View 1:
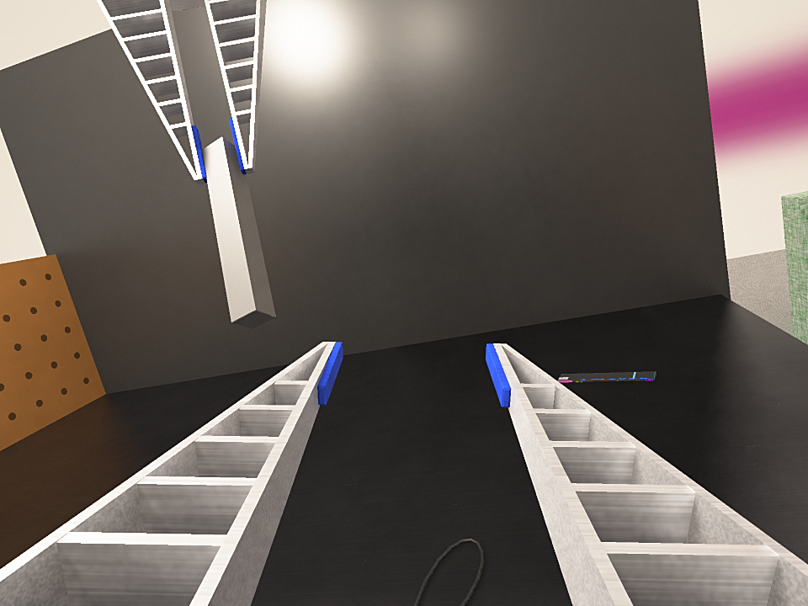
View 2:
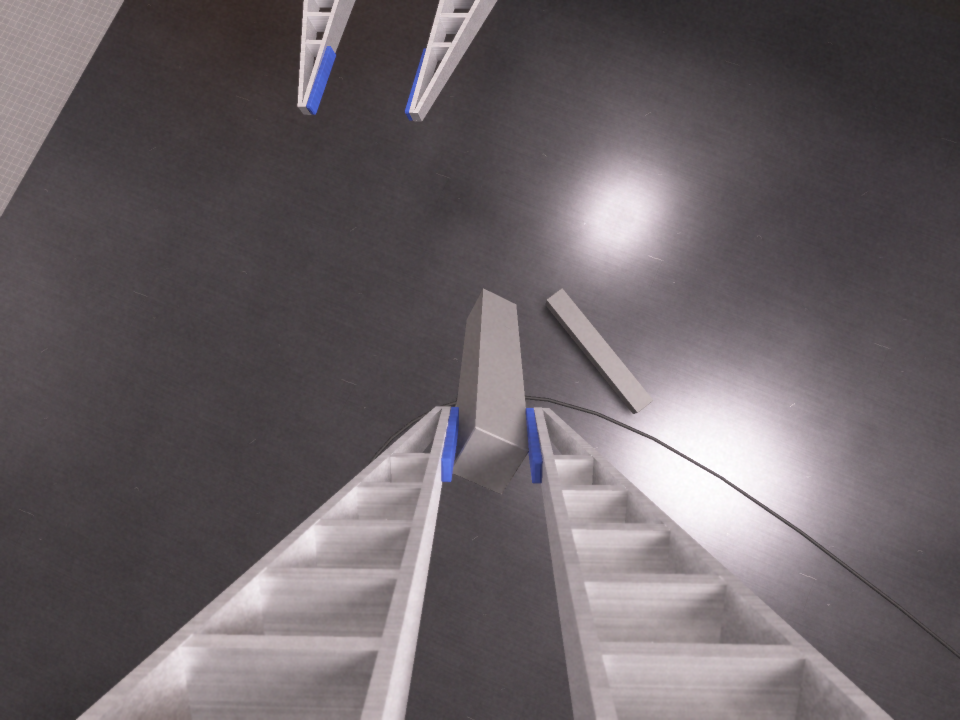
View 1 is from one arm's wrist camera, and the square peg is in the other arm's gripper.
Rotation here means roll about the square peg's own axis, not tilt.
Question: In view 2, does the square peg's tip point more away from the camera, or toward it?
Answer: away
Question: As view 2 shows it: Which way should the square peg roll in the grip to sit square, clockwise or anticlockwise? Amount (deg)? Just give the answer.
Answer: anticlockwise, 27 degrees
